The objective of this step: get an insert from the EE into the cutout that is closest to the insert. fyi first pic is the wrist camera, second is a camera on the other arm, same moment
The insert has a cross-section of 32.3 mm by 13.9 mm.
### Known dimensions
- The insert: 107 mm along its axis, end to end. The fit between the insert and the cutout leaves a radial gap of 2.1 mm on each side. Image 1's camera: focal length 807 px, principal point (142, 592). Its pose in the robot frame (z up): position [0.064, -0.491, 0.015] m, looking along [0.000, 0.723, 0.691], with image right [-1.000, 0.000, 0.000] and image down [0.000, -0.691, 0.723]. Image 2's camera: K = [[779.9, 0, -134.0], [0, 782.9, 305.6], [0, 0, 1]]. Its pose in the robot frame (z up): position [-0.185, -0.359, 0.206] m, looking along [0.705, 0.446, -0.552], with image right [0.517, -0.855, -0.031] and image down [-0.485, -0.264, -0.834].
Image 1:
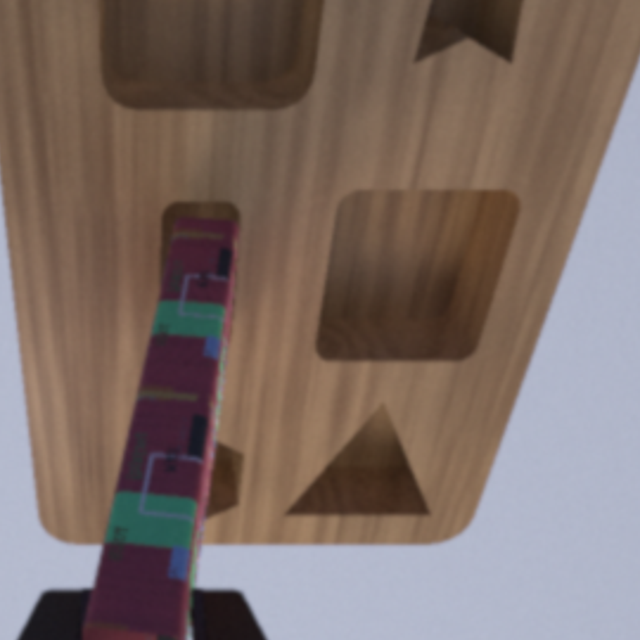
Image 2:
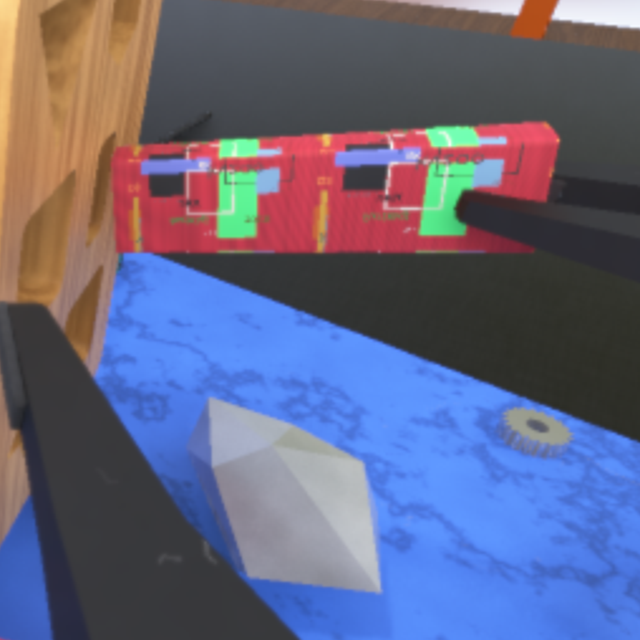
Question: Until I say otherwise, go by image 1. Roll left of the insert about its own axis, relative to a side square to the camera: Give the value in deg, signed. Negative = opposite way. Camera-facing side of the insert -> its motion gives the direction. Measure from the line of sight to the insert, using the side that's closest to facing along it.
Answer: 6
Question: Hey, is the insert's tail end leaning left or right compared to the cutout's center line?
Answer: Left
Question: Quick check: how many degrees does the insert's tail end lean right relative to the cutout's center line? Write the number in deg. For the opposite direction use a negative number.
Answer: -10
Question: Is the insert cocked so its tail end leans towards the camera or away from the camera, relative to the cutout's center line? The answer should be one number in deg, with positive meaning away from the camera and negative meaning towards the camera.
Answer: 9
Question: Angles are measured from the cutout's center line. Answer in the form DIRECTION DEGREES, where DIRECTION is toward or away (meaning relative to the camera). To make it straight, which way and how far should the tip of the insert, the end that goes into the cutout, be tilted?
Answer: away 9
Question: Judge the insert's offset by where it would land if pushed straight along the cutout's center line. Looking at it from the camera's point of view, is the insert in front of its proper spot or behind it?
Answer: front
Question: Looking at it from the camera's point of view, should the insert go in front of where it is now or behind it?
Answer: behind
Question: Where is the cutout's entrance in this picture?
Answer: (198, 282)
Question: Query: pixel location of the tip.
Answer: (203, 285)
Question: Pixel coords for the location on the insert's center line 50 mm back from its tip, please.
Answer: (177, 435)
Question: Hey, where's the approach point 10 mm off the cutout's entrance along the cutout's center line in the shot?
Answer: (200, 300)
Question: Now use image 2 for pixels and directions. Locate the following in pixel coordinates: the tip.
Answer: (116, 200)
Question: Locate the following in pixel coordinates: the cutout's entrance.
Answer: (100, 190)
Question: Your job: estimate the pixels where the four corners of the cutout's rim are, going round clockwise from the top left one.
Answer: (116, 127), (101, 229), (84, 252), (99, 147)
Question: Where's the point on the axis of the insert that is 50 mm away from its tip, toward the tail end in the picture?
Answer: (293, 195)
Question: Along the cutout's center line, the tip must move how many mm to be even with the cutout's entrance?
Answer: 5.8 mm
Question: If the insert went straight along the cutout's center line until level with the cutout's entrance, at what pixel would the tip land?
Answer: (98, 196)
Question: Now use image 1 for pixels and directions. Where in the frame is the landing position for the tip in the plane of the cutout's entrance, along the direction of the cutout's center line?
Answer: (202, 274)
